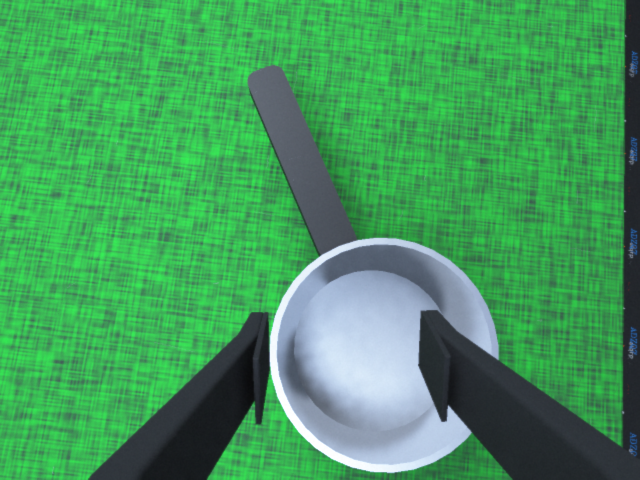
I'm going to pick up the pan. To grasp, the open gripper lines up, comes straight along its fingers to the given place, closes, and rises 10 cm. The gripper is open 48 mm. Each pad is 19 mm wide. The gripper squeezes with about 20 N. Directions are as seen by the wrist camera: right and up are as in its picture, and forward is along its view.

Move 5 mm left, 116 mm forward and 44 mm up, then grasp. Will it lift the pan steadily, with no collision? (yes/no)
no
